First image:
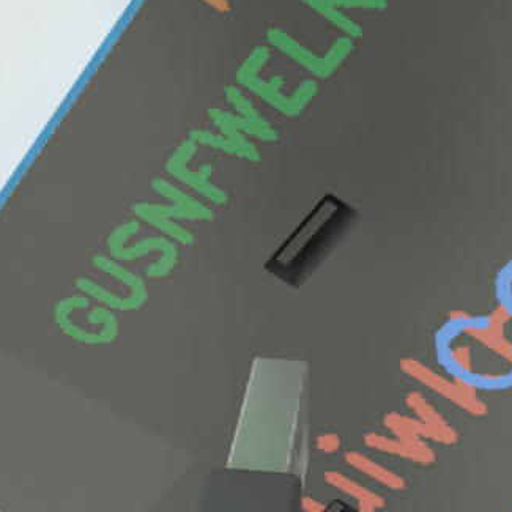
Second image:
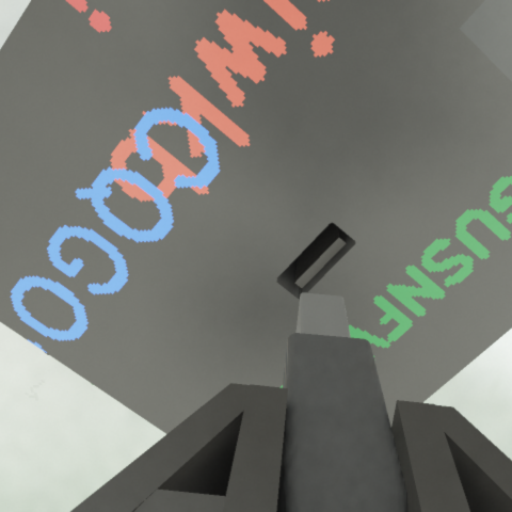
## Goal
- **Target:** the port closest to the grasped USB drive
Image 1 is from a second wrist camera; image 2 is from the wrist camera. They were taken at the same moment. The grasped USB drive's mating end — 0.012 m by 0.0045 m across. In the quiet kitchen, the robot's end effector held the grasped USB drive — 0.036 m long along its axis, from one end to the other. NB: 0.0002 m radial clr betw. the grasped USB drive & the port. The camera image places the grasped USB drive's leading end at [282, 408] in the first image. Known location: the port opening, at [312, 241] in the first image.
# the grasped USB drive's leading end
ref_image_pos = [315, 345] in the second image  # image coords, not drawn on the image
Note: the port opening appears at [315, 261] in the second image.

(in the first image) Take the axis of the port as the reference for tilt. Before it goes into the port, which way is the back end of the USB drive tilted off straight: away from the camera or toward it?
The back end is tilted 5° away from the camera.
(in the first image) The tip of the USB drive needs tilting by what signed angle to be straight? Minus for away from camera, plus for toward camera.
-5°
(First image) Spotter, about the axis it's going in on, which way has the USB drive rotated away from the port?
Counterclockwise
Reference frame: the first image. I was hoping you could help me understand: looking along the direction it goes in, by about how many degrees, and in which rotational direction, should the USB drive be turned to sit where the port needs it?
35° clockwise
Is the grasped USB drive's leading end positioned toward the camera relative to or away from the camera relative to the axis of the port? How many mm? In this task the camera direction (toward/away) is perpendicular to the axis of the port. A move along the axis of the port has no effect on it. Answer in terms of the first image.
Away, 1 mm
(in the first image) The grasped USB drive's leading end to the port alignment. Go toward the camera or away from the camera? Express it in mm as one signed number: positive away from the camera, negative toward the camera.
-1
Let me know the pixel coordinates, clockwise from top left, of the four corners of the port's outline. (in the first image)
[328, 191], [364, 215], [297, 289], [262, 267]
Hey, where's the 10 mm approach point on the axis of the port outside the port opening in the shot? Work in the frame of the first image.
[303, 298]
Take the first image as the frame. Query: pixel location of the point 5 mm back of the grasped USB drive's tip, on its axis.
[272, 455]
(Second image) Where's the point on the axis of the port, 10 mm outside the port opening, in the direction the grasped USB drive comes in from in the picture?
[313, 294]
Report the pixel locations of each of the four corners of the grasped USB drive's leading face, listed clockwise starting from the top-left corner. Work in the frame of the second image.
[300, 291], [343, 295], [330, 395], [289, 392]
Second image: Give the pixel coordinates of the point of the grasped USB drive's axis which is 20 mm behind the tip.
[323, 469]
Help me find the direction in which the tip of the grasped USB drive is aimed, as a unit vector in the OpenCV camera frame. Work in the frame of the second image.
[-0.01, -0.33, 0.94]
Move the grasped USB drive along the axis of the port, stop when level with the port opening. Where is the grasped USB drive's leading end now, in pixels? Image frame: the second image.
[319, 254]
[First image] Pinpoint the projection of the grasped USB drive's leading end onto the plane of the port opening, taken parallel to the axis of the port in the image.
[308, 250]
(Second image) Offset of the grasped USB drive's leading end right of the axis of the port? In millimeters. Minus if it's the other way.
0
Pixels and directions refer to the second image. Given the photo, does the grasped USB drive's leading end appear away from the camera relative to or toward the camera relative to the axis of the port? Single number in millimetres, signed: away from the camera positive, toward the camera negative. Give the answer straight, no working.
-1
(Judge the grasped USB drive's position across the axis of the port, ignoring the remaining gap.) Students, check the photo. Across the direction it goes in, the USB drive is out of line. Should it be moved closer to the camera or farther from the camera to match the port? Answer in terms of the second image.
Farther
